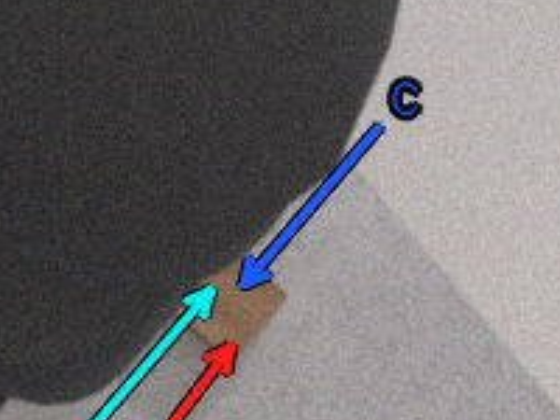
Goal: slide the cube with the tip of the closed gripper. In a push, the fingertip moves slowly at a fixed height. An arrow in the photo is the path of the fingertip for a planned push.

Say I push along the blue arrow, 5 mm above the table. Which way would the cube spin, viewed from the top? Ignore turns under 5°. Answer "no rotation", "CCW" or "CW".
no rotation
